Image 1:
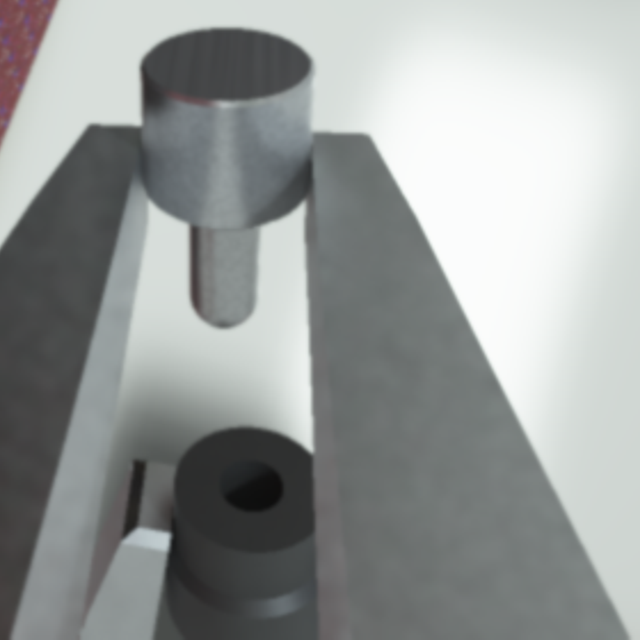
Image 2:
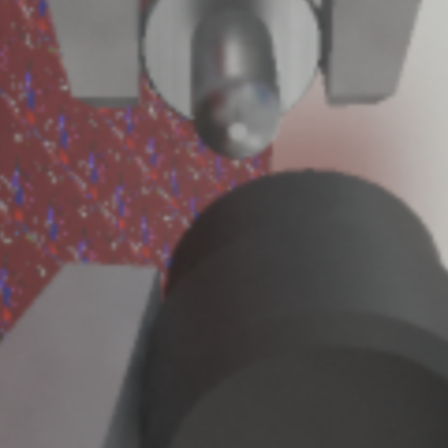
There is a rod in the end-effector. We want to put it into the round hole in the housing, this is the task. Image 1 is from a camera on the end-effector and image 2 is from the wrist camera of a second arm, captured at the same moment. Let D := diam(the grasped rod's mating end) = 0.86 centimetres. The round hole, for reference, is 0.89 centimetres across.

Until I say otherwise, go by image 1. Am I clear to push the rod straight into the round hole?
Not yet. Shift the rod 4 mm right. Then push it straight in.
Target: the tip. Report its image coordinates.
x=223, y=319
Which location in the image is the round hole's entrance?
x=251, y=485
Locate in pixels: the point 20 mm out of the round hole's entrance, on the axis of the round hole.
x=254, y=377
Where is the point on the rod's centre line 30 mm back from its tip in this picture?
x=226, y=111
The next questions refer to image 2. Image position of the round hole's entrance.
x=304, y=294
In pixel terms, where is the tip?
x=238, y=132
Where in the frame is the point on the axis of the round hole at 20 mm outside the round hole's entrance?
x=289, y=176
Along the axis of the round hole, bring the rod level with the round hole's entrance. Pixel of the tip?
x=250, y=294
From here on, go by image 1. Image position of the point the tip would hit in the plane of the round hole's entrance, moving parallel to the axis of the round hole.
x=221, y=483
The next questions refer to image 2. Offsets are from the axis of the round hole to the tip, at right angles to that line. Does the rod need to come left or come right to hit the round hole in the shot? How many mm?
Right, 4 mm
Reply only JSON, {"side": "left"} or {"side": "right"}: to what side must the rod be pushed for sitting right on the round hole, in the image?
{"side": "right"}
